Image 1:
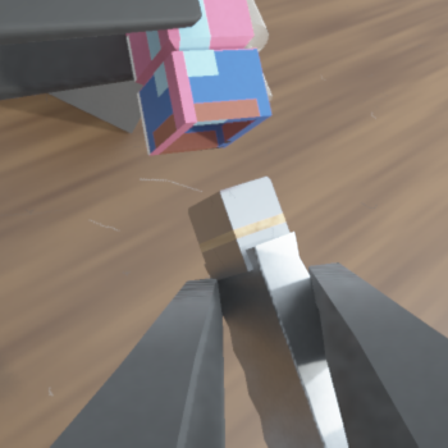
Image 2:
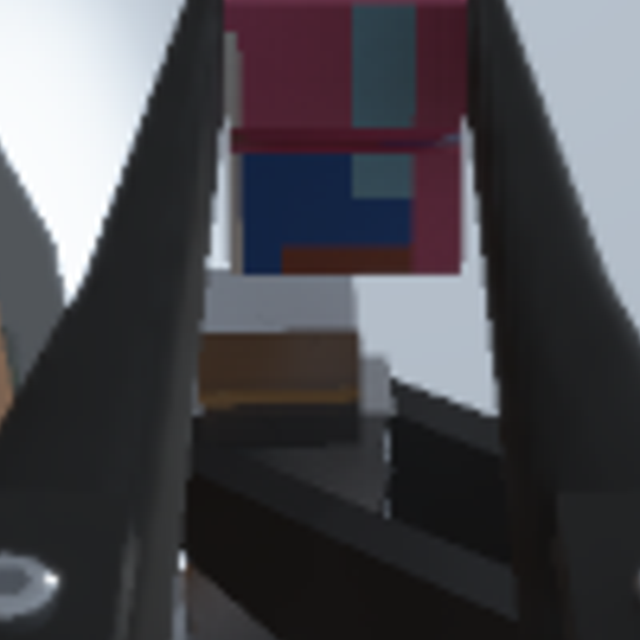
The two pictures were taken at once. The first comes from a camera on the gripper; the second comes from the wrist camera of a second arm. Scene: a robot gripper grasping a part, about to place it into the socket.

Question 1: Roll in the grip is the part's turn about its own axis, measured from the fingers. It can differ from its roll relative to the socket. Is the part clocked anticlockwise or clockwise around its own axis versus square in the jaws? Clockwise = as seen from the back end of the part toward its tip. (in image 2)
clockwise

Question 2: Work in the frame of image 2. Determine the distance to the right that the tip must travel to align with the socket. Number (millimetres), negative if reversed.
5

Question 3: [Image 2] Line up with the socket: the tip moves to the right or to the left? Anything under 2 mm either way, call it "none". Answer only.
right

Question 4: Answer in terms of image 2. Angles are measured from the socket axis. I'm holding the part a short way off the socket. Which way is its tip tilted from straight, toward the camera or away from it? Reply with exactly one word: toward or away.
toward

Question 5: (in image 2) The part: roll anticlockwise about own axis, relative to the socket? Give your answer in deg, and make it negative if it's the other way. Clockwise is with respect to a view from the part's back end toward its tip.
-3

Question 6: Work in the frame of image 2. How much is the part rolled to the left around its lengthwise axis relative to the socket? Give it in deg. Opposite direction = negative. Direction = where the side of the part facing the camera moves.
-3

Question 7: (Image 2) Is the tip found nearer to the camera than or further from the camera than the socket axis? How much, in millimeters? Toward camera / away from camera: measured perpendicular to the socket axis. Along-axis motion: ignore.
further, 4 mm

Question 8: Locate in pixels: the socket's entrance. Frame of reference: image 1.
[207, 136]

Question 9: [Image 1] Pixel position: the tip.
[226, 192]

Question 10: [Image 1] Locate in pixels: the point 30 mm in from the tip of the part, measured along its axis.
[293, 381]

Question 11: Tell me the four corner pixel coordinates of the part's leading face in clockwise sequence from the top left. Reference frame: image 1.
[188, 208], [220, 190], [266, 176], [232, 194]

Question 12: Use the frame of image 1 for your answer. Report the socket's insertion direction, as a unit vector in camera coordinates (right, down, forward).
[-0.20, -0.96, 0.19]

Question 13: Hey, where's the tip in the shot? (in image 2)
[277, 298]

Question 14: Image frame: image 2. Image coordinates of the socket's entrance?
[345, 234]

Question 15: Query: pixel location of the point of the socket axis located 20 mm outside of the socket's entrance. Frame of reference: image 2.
[345, 449]

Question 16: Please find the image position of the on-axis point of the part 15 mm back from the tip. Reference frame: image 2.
[281, 437]

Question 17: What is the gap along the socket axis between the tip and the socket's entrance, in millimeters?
8 mm

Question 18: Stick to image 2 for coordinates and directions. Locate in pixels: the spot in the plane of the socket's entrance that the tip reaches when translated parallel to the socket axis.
[276, 211]

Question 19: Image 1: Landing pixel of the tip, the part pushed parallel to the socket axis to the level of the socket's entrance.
[216, 143]
